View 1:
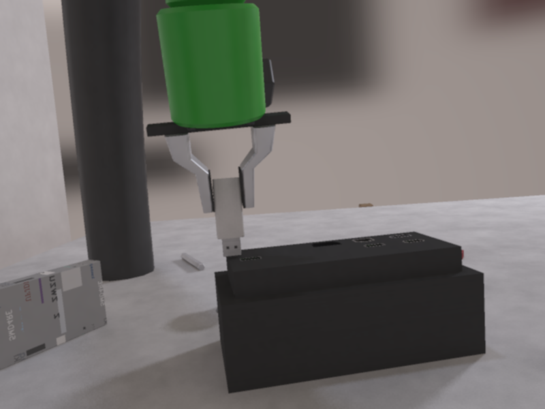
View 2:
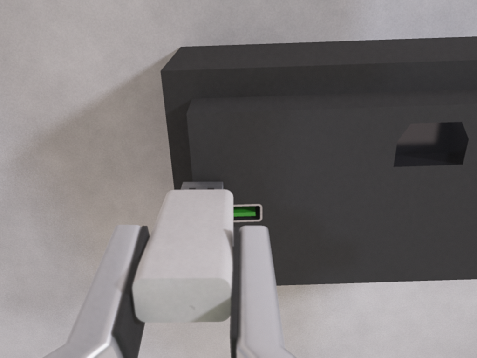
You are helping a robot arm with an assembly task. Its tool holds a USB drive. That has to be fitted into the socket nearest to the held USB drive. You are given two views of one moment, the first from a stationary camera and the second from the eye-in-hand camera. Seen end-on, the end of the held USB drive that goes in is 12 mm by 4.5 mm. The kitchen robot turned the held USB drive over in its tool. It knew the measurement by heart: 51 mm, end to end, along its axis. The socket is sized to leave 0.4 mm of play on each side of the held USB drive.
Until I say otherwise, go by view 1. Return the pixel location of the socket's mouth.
[250, 258]
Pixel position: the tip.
[232, 255]
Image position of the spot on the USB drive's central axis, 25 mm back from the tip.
[229, 218]
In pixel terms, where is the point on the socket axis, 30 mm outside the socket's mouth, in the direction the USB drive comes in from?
[246, 212]
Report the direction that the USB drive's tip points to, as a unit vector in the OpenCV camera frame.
[0.08, 1.00, 0.03]
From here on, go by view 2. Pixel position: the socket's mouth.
[240, 213]
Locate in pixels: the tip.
[203, 188]
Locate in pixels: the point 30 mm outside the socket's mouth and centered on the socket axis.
[241, 276]
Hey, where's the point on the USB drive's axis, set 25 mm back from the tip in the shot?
[195, 229]
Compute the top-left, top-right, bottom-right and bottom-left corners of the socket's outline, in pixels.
[219, 206], [260, 205], [260, 219], [220, 221]
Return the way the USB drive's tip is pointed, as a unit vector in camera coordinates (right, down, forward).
[-0.01, -0.38, 0.93]
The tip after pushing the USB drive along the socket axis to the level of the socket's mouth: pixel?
[203, 186]
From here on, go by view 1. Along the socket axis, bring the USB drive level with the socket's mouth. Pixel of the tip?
[232, 257]
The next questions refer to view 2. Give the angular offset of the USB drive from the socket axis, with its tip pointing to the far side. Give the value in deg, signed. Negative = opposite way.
4
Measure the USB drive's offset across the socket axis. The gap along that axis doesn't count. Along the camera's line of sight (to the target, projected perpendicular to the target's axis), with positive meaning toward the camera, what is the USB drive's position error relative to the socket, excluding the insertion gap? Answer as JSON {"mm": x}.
{"mm": 8.7}
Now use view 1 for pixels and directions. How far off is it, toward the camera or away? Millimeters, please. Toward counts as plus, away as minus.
-8.9 mm
